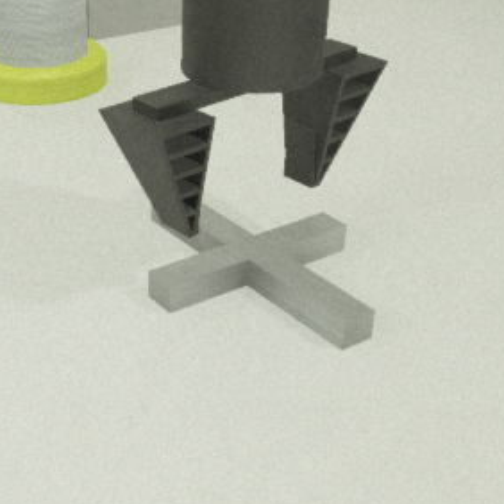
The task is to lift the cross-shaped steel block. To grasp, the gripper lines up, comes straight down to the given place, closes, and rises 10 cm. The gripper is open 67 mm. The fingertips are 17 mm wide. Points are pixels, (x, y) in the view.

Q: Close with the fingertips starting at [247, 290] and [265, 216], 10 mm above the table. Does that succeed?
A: Yes.
